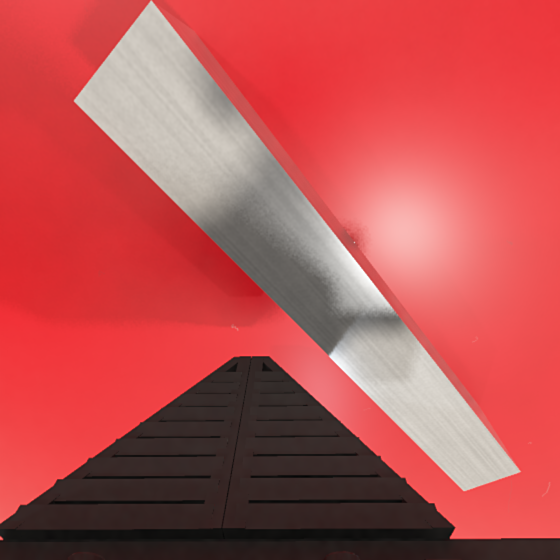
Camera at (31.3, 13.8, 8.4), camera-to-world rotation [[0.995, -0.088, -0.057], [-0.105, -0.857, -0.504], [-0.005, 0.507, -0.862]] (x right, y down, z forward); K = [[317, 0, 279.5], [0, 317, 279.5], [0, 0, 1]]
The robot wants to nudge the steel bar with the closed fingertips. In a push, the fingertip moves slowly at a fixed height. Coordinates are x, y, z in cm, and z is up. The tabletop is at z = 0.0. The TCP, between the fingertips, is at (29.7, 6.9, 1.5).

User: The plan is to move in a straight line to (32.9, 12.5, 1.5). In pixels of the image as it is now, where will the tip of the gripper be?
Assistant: (365, 153)

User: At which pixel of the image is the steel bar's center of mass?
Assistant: (362, 318)

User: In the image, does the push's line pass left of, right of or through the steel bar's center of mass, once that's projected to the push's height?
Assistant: Left of it

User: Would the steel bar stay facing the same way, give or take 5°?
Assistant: No

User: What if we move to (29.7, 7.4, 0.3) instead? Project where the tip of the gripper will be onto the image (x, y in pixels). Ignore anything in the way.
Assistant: (252, 325)

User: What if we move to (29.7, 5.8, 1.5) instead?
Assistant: (257, 389)

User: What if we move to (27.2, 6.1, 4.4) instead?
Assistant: (143, 486)
